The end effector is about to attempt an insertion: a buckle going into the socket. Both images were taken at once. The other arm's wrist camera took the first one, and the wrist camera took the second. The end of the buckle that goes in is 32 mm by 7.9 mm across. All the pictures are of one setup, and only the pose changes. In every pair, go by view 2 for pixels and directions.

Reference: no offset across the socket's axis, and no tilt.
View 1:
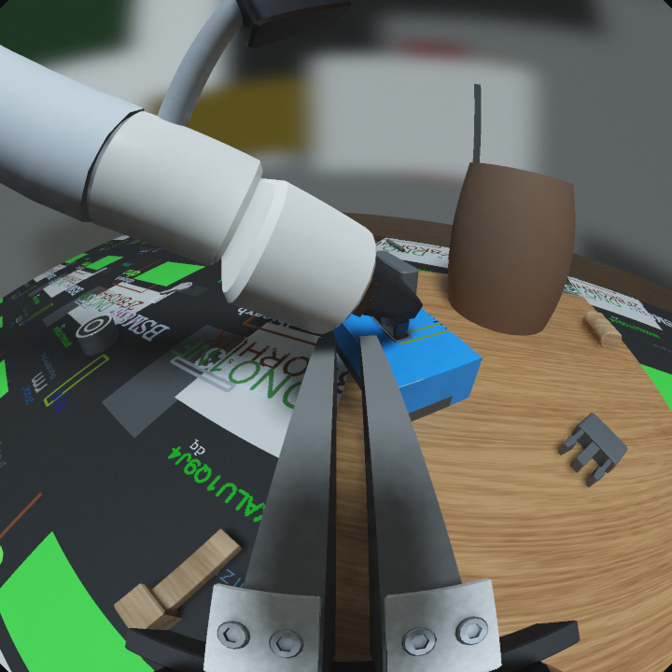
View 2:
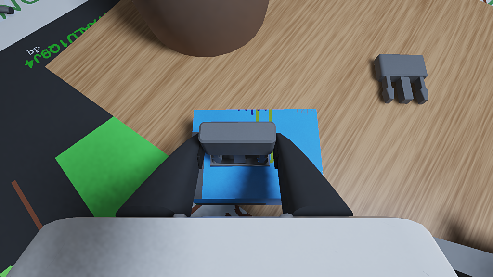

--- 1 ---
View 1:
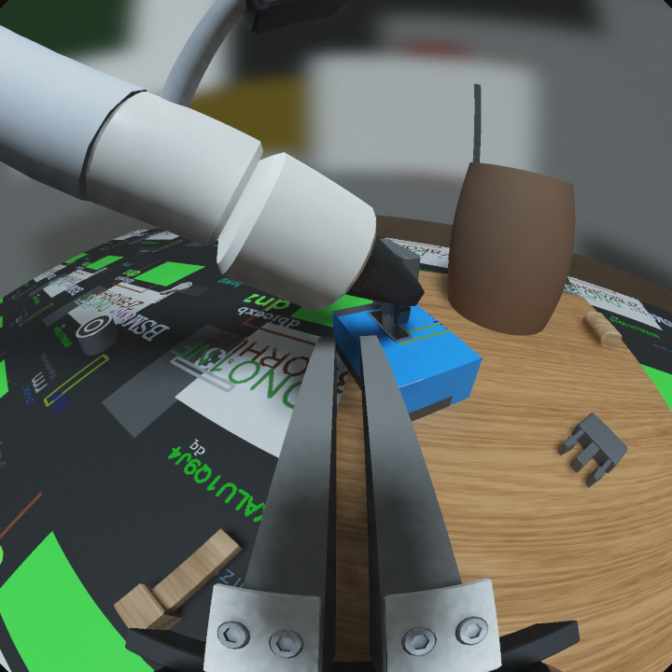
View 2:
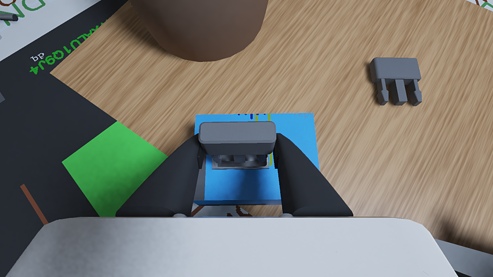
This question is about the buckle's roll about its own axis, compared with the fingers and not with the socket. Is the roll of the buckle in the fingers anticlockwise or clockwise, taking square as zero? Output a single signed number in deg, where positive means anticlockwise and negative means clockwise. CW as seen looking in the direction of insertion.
0.6
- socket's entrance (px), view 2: (240,159)
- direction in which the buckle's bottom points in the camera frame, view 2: [0.01, 0.35, 0.94]
